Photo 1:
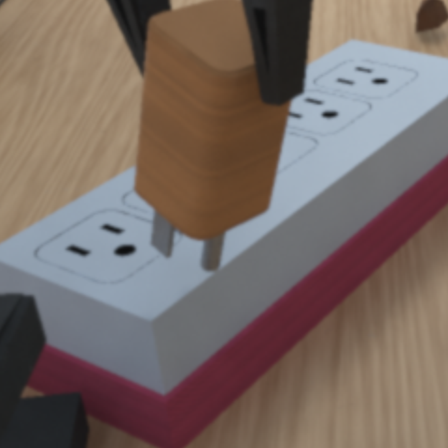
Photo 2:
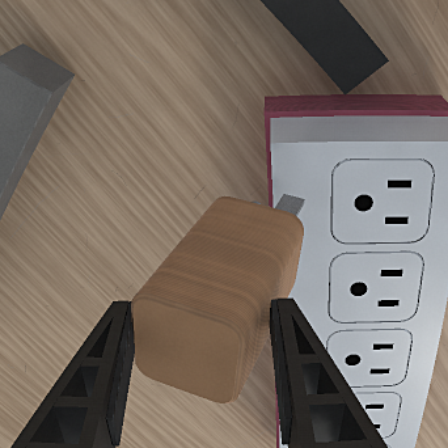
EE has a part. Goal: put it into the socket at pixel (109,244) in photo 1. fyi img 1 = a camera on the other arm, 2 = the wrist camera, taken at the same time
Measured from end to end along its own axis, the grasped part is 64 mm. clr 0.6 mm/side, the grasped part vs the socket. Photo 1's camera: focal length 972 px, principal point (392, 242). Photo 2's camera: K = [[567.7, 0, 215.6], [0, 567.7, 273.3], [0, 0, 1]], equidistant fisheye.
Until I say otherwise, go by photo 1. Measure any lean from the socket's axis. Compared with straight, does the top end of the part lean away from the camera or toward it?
toward
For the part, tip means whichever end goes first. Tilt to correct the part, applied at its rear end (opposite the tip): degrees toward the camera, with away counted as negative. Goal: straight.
-13°
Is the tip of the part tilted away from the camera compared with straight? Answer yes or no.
yes
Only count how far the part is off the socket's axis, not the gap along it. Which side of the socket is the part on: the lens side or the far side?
the lens side
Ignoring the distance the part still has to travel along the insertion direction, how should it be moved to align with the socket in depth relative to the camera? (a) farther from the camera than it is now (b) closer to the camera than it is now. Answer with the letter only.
a
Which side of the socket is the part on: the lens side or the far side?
the lens side
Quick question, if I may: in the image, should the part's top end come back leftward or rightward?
It should come back 12° leftward.
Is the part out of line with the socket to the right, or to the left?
right
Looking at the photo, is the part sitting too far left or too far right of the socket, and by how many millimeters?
Too far right, 20.8 mm
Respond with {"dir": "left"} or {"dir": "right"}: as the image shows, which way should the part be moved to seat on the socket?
{"dir": "left"}
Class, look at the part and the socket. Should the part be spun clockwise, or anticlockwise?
anticlockwise
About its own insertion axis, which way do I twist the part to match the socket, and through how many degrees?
Counterclockwise, through 9 degrees.
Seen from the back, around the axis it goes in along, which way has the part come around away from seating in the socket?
Clockwise
